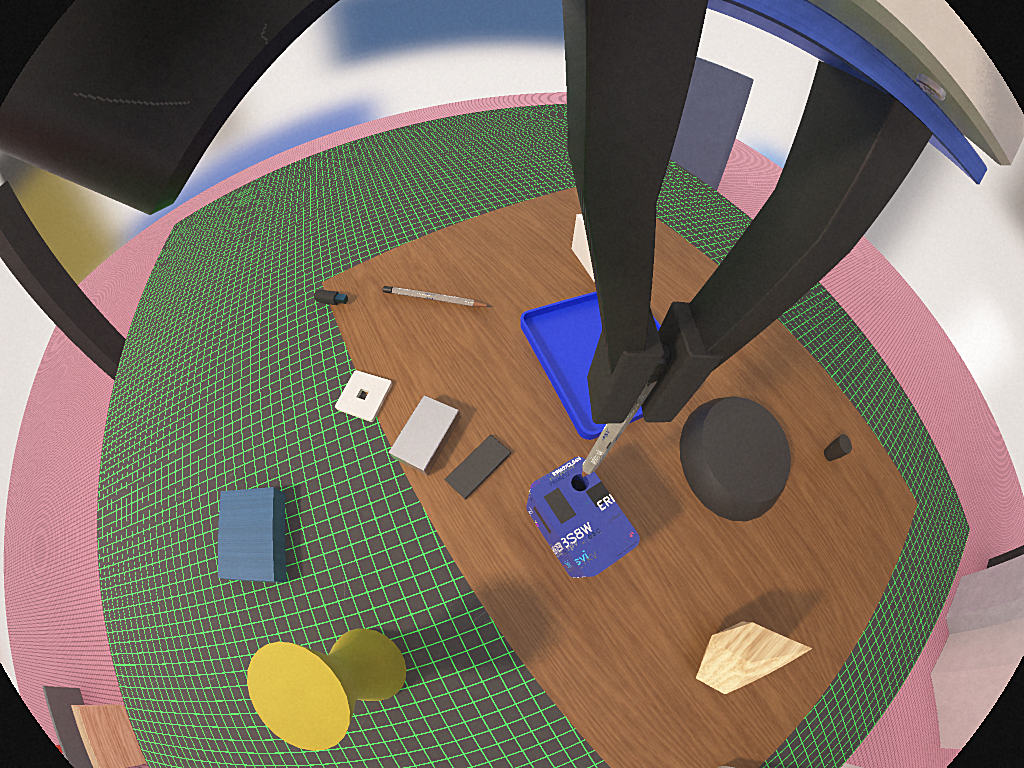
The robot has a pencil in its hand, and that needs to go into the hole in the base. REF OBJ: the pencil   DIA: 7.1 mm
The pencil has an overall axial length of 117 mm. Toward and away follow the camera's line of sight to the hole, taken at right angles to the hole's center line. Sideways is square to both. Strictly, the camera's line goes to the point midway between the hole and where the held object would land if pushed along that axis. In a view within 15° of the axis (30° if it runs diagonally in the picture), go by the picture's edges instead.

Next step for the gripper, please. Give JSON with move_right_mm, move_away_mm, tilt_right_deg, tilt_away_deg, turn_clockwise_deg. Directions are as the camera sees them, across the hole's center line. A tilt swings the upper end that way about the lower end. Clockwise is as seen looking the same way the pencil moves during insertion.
{"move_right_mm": 0.7, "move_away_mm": 0.9, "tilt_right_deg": -1, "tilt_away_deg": 0, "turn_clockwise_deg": 0}
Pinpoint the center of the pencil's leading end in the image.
(582, 476)
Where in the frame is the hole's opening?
(580, 482)
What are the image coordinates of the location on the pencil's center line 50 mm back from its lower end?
(604, 443)
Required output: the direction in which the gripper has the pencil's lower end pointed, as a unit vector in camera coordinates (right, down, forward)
[-0.01, 0.51, 0.86]
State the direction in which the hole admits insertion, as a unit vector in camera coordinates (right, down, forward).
[0.00, 0.52, 0.86]
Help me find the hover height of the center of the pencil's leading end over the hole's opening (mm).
12.9 mm
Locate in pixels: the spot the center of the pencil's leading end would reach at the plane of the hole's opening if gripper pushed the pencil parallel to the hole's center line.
(578, 483)
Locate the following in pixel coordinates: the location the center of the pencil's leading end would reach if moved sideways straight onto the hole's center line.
(584, 476)
